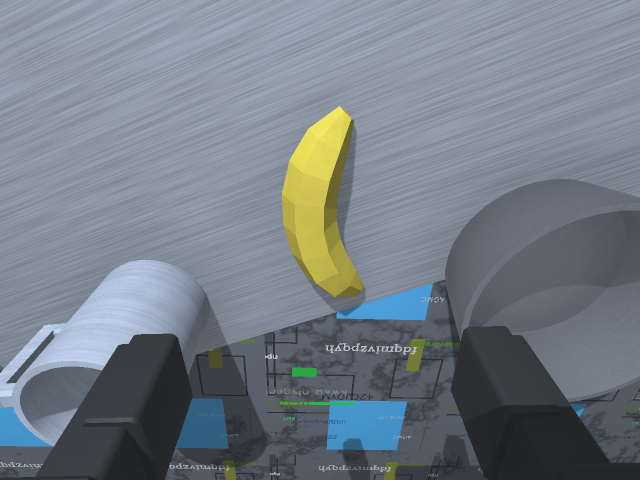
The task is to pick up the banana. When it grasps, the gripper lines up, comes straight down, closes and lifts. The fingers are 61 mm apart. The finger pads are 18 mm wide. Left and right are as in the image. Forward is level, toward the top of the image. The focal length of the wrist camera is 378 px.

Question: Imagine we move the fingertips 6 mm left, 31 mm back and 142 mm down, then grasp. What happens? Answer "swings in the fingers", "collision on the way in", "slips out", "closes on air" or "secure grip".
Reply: secure grip

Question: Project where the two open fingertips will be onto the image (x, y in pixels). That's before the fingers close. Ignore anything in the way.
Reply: (256, 220) and (358, 217)

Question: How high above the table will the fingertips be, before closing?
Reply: 7 mm

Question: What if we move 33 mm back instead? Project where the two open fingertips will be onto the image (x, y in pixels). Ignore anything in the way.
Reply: (207, 454) and (434, 449)
